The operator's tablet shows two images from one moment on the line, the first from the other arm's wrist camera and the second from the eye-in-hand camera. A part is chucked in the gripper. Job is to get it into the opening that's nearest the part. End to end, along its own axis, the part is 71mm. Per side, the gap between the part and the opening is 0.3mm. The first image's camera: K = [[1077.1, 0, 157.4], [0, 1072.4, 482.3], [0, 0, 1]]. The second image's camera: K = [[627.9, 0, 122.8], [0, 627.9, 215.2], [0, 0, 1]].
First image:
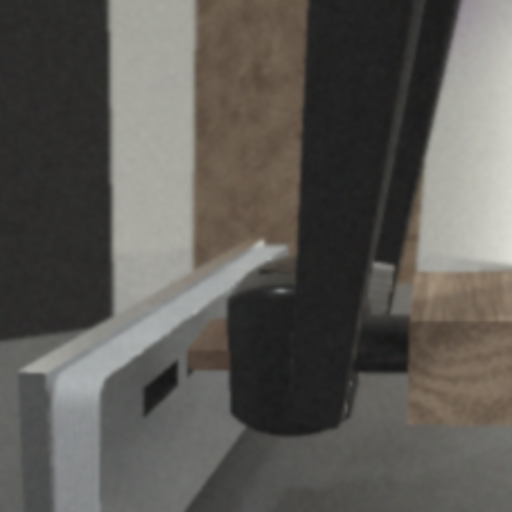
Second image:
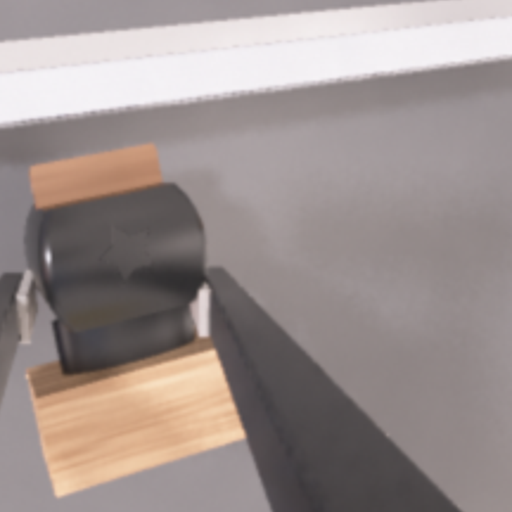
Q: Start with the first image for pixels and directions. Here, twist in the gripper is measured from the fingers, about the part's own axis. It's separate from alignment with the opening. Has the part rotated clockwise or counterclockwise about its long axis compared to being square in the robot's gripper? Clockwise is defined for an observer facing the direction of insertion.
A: clockwise
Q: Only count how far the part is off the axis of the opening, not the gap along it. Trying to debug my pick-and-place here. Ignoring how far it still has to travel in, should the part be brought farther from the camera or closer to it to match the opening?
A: Farther
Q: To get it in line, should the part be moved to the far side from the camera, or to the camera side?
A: To the far side from the camera, 4 mm.
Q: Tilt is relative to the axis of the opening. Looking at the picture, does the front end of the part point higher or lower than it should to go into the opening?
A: lower
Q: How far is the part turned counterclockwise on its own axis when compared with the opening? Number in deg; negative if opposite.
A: 4
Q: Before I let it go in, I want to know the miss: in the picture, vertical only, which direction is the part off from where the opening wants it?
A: Up
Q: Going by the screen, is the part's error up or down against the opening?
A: The error is up on the screen.
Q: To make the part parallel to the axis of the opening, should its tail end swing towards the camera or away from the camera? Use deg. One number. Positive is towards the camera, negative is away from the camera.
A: 1
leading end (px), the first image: [200, 342]
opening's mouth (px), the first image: [161, 387]
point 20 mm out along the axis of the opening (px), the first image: [242, 392]
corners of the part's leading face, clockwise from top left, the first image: [211, 319], [212, 336], [188, 368], [187, 349]
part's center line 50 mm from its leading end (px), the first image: [417, 342]
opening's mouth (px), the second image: [78, 113]
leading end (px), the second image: [91, 154]
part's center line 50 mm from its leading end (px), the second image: [131, 360]
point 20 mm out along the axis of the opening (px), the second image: [90, 193]
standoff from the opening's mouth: 10 mm
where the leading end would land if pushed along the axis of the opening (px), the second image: [85, 111]
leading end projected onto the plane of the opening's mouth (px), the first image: [159, 340]
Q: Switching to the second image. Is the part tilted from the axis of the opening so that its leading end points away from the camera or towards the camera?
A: away
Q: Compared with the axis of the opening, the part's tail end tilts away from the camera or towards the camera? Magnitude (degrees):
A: towards, 2 deg
